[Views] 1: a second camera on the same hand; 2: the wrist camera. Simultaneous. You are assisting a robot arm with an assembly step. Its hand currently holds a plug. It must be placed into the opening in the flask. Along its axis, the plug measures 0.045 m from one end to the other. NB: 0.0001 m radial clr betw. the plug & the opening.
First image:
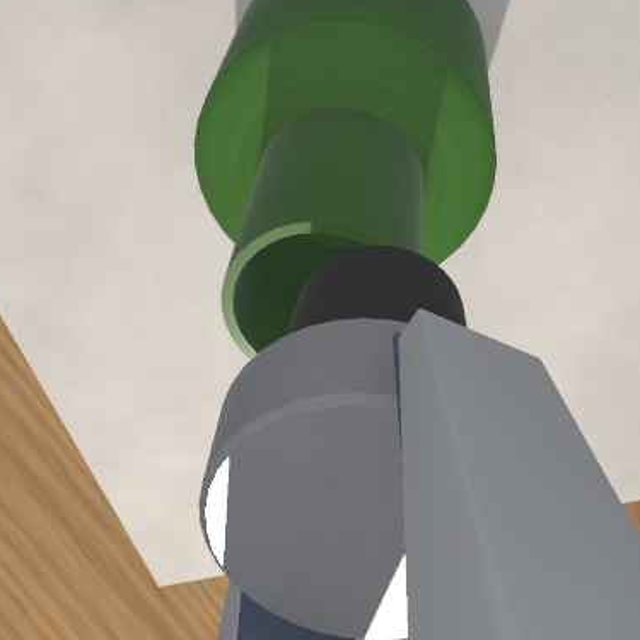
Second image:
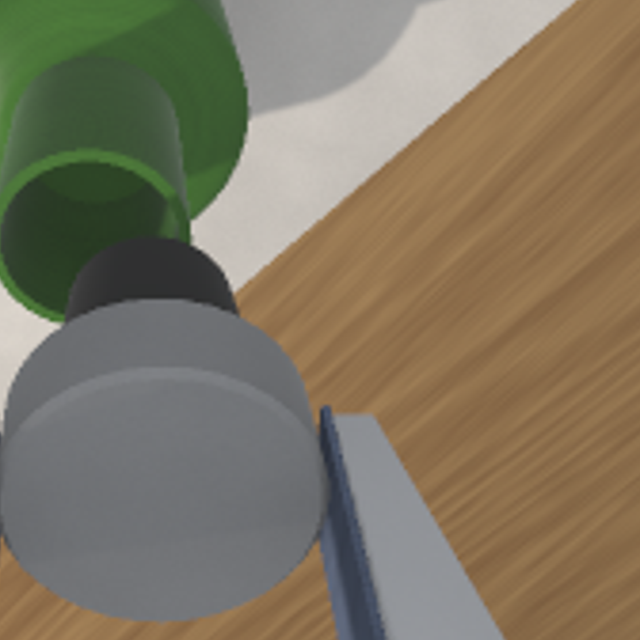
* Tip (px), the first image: [380, 316]
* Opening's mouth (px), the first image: [319, 308]
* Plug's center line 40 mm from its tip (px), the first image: [367, 499]
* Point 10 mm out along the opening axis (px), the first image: [314, 343]
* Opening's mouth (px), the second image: [89, 242]
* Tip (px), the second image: [150, 308]
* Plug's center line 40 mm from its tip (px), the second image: [159, 478]
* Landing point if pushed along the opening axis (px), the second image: [149, 277]
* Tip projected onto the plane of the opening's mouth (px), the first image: [382, 283]
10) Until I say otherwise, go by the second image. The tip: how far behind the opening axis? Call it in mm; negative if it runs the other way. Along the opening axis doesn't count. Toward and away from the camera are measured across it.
6.6
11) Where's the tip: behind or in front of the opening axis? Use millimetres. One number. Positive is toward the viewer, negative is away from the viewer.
-6.6
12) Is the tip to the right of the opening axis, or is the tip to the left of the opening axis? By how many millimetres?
Right, 9.9 mm
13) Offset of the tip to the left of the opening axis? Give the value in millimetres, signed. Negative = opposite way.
-9.9
